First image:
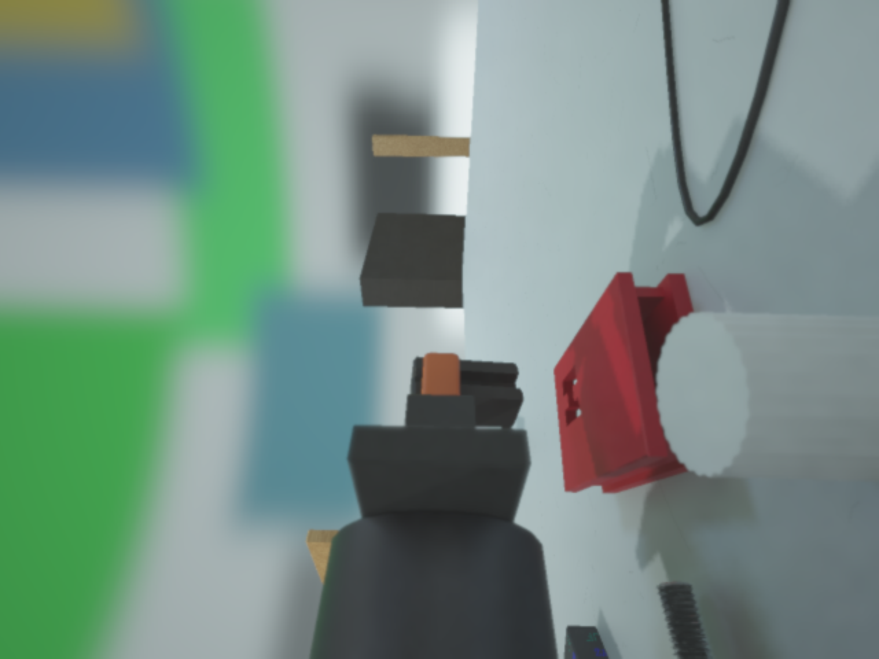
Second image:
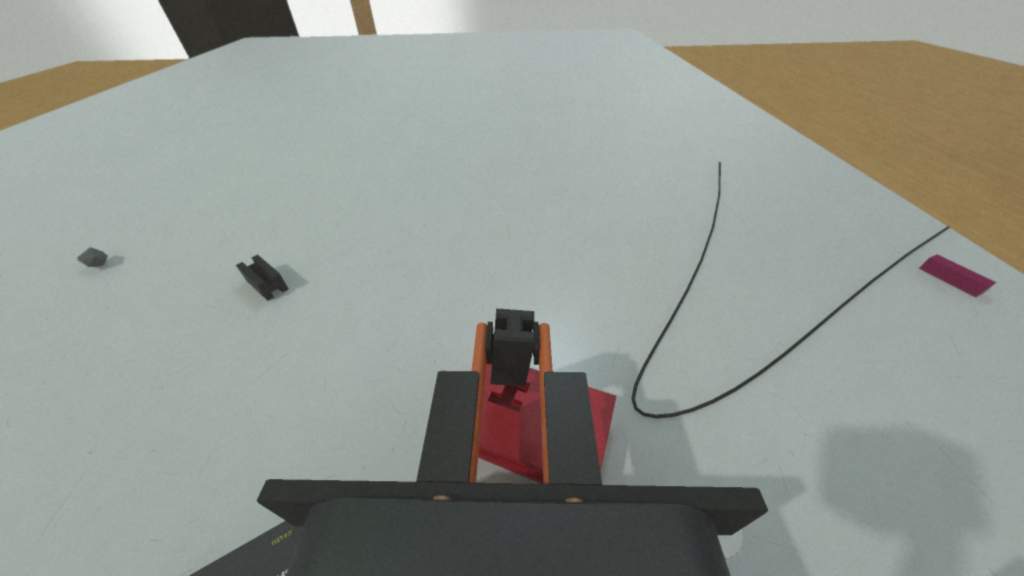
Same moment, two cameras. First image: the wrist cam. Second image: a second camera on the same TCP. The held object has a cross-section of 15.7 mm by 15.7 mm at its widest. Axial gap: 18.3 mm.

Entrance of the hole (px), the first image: x=570, y=396
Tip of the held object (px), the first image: x=516, y=395
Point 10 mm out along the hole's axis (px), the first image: x=540, y=396
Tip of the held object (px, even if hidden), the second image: x=508, y=371
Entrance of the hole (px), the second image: x=509, y=392
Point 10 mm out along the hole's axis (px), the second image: x=508, y=381
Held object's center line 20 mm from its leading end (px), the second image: x=511, y=346
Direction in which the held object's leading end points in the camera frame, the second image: [-0.09, 0.69, 0.72]
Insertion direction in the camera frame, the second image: [0.02, 0.73, 0.69]
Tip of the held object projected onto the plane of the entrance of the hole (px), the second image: x=508, y=392
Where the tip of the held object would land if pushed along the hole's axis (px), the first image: x=570, y=397
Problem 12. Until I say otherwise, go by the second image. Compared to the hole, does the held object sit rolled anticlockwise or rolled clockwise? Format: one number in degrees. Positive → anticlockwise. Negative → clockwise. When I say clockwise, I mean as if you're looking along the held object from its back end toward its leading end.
21
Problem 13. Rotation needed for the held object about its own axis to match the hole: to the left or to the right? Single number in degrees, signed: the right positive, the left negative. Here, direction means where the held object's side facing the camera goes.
-21
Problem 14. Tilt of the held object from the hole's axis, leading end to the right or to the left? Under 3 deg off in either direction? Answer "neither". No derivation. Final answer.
Left
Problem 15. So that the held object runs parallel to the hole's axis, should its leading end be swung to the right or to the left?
Right
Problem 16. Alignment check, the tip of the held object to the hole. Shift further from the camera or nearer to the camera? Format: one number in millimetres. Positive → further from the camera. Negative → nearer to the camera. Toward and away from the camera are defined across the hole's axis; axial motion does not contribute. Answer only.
0.0
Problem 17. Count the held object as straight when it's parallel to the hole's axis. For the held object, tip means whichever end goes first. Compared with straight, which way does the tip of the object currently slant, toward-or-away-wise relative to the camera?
Away from the camera
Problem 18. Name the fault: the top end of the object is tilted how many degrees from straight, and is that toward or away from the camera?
3 degrees toward the camera
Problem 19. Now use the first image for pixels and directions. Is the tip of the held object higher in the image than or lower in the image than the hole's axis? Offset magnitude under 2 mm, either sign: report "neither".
neither
